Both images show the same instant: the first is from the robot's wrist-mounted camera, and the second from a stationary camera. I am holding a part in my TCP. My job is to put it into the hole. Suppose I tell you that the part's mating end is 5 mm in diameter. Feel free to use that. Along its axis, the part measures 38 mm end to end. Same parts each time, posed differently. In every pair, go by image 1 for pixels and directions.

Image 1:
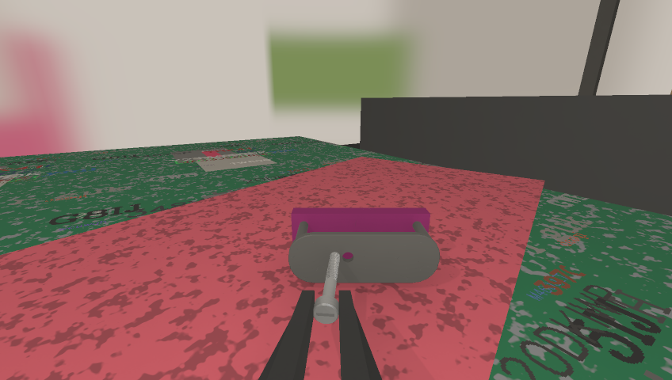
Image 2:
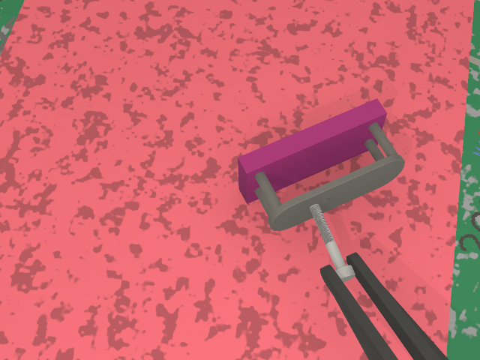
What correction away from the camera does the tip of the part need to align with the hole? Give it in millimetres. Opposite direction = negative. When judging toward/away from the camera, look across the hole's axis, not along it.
1.2
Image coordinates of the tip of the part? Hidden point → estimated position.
(335, 256)
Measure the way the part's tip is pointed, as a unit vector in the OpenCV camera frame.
[0.09, -0.35, 0.93]

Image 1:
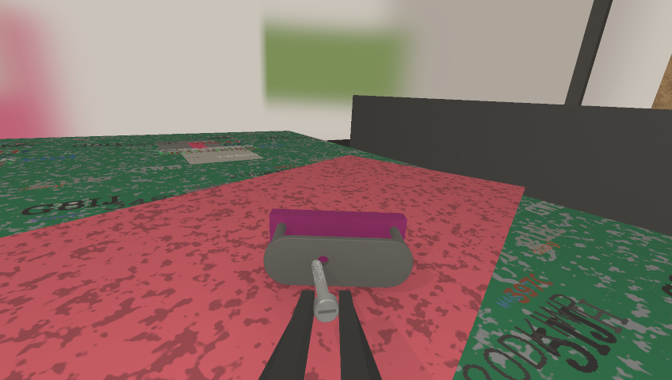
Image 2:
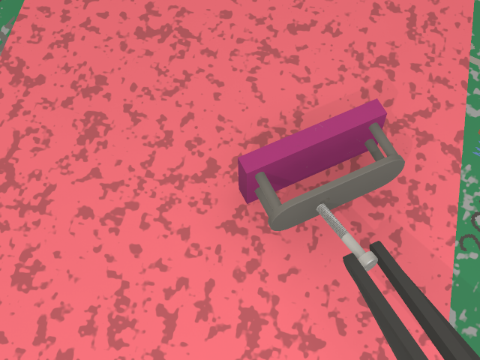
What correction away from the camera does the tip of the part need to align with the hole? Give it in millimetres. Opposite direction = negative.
-1.3
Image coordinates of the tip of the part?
(316, 264)
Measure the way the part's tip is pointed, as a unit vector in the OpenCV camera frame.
[-0.16, -0.21, 0.96]

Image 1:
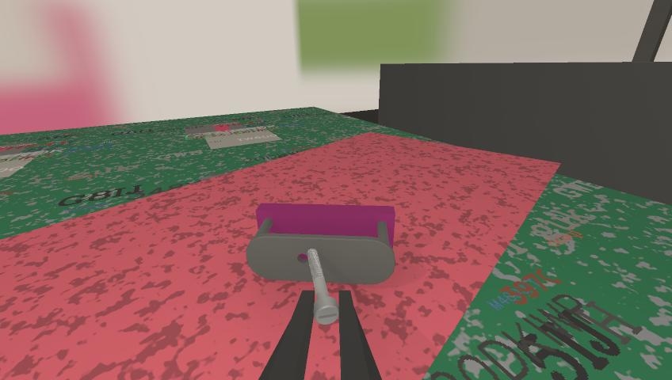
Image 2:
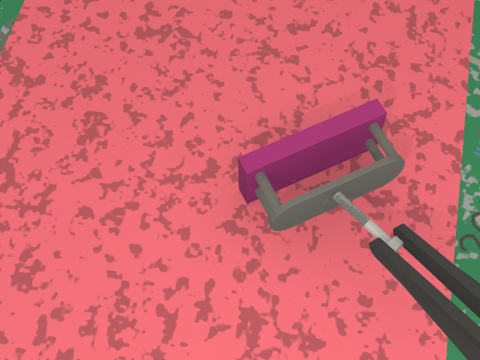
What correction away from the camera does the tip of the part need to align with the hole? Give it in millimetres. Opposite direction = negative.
5.9
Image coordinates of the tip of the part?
(312, 252)
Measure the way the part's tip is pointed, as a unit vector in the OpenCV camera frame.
[-0.21, -0.42, 0.88]

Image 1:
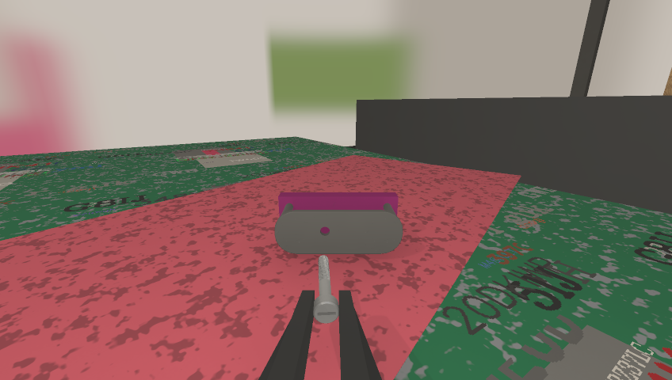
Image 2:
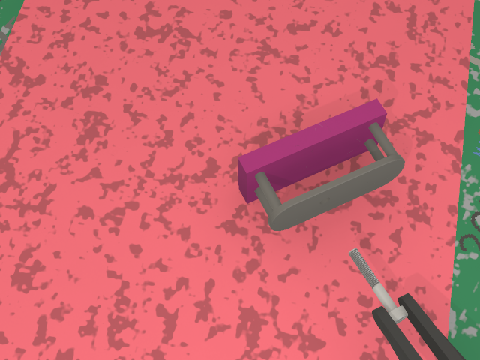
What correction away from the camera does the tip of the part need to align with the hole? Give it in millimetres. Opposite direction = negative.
-2.4
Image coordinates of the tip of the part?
(323, 259)
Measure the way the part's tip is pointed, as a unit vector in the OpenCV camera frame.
[-0.07, -0.29, 0.95]

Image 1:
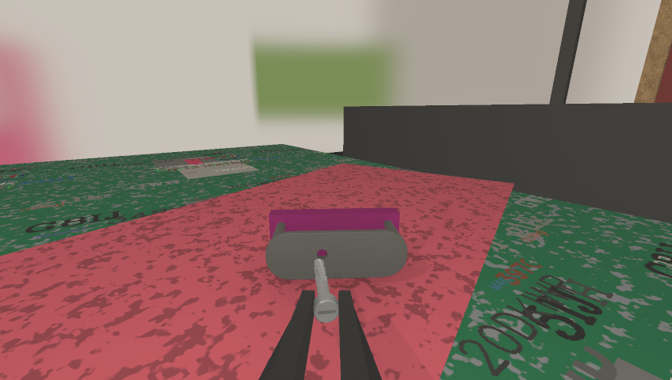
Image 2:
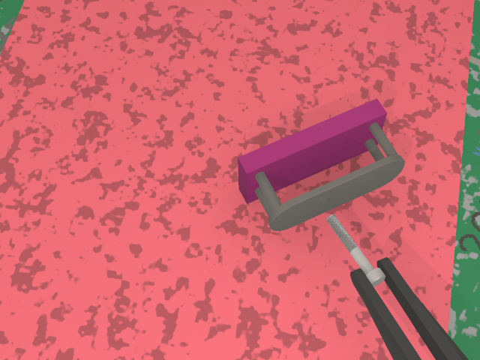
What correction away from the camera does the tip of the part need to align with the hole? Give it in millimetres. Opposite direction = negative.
-0.1
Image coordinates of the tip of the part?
(318, 263)
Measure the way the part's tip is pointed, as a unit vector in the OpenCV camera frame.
[-0.13, -0.23, 0.96]
